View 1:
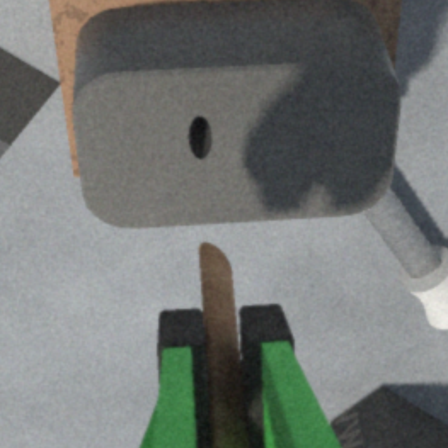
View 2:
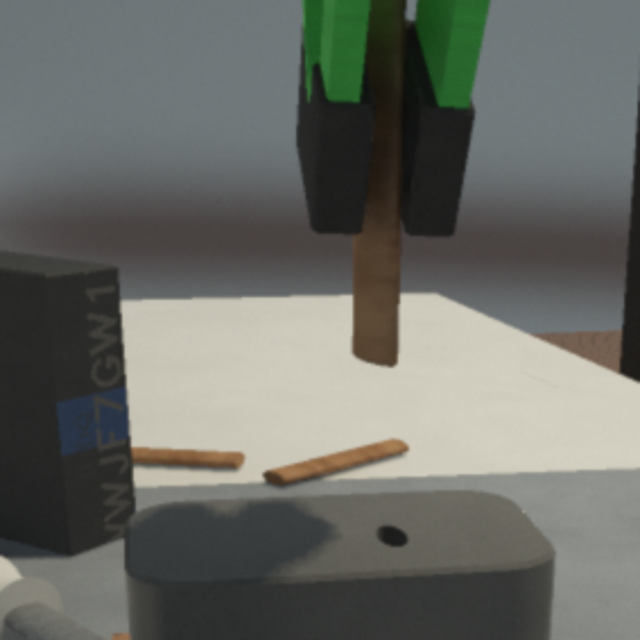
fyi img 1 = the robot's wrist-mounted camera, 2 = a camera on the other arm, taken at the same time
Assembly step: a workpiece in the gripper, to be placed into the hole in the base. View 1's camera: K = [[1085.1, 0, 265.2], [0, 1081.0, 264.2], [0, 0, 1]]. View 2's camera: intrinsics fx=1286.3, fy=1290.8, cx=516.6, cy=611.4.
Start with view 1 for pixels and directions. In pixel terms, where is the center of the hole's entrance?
(200, 137)
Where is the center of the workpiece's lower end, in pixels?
(215, 258)
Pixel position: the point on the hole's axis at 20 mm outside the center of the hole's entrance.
(207, 208)
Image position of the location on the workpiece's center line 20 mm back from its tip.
(222, 343)
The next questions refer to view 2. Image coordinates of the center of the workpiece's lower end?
(374, 361)
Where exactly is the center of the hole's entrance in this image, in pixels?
(392, 536)
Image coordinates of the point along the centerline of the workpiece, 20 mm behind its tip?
(377, 213)
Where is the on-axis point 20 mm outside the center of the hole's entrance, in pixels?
(392, 396)
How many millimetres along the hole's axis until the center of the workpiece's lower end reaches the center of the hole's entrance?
23 mm
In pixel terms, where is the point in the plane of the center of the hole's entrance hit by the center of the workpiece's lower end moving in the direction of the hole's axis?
(375, 517)
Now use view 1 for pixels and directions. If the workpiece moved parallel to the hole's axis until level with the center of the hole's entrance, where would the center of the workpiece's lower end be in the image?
(206, 175)
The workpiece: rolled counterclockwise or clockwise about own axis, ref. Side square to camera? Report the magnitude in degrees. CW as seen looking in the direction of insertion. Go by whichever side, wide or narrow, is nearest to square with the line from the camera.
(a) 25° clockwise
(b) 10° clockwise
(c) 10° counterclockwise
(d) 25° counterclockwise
d
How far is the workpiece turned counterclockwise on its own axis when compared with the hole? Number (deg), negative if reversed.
+27
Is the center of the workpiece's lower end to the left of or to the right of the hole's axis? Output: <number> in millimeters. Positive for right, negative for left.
+1
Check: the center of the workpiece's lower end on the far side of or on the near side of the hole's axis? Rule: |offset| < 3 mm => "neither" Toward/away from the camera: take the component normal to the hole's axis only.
far side
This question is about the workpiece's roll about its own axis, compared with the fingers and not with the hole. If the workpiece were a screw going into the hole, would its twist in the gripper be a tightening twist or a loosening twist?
It would be a loosening twist of 27 degrees.
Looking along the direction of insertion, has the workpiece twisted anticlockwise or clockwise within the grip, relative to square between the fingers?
anticlockwise
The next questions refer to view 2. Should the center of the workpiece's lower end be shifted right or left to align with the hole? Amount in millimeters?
2 mm right
